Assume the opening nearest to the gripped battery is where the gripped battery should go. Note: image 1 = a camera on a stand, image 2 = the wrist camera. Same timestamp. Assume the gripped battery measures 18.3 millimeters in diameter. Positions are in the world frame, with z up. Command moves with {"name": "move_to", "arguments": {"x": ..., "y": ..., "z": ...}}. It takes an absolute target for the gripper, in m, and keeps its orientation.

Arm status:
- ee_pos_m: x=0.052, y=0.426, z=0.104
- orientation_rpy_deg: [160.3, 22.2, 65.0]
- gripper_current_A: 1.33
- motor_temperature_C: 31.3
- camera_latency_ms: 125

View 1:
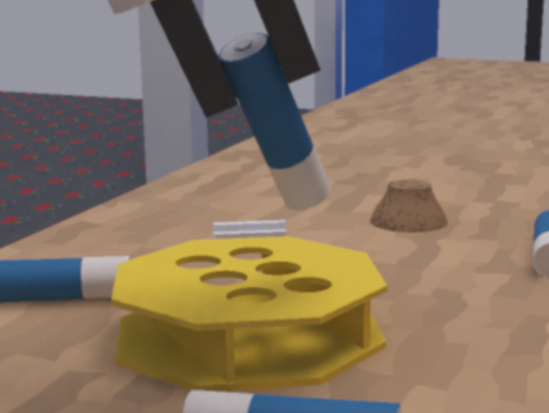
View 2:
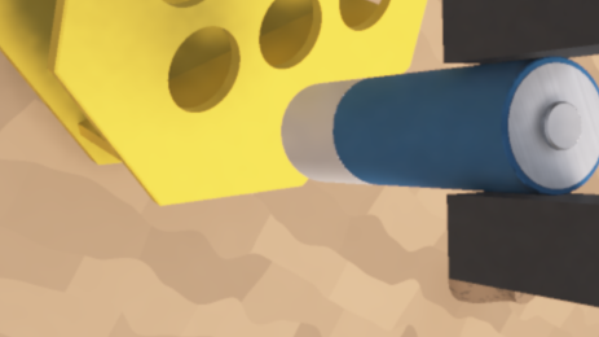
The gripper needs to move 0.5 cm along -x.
{"name": "move_to", "arguments": {"x": 0.047, "y": 0.426, "z": 0.104}}
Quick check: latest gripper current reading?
1.33 A
